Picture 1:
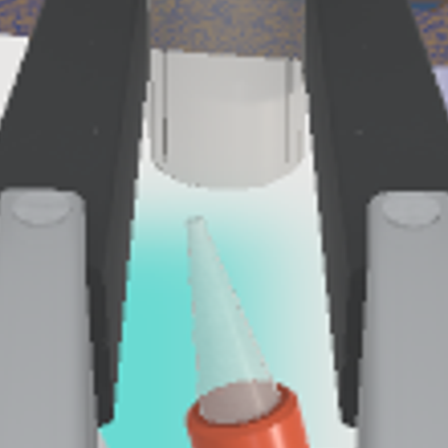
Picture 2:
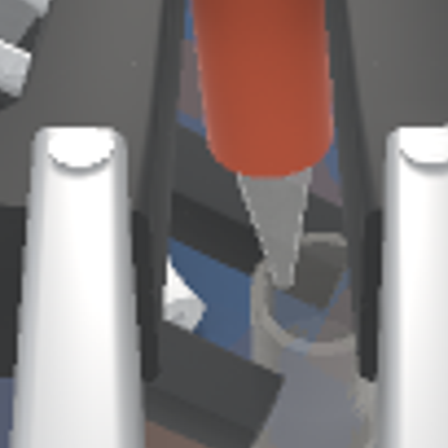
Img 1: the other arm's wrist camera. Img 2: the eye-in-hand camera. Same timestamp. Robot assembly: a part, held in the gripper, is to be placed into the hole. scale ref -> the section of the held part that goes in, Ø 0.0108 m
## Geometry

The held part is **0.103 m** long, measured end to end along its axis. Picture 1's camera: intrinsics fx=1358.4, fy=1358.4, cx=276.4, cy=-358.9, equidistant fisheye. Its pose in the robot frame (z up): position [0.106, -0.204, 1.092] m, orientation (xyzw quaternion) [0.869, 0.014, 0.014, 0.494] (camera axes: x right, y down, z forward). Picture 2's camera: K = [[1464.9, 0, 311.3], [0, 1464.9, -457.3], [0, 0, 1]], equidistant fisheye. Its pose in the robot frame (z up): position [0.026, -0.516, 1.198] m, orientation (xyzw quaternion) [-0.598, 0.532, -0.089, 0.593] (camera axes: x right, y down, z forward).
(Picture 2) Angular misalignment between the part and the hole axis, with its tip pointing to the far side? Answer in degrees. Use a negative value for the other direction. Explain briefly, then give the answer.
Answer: If it were straight, the part would be seen about 25° from end-on
It's seen about 40° from end-on
Its rear end leans 40 - 25 = 15° to the far side, so its tip points to the near side
Final answer: -15
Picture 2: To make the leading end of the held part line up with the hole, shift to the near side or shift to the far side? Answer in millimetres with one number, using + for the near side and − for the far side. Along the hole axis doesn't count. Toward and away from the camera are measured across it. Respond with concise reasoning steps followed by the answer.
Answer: Picture 2: tip at [283, 282], hole at [321, 291]
Picture 1: tip at [194, 219], hole at [226, 154]
Let g be the gap along the axis, d the offset away from picture 2's camera, and s the offset to the right in picture 2
s ≈ -5.1 mm
In picture 2 it looks 0.9 mm out along the axis: 0.41 g + 0.91 d + 0.03 s = 0.9
In picture 1 it looks 8.5 mm out along the axis: 0.89 g + 0.18 d - 0.43 s = 8.5
Solving: g = 7.5 mm, d = -2.2 mm
Final answer: -2.2
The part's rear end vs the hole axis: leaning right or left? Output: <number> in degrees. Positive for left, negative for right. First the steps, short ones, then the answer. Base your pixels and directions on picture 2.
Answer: Tip at [283, 282]
30 mm back along its center line: [269, 124]
If it were straight, that would be at [285, 176]
The difference has a component of 20.0 px left
At about 8.54 px/mm, that's 20.0 / 8.54 = 2.3 mm
Its rear end leans asin(2.3 / 30) = 4° that way, so its tip points right
Final answer: 4
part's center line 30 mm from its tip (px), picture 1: [243, 419]
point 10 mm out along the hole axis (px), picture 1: [226, 221]
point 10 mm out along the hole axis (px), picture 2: [323, 261]
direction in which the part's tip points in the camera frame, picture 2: [0.04, 0.93, 0.36]
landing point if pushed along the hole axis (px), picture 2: [283, 304]
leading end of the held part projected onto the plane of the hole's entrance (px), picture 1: [193, 168]
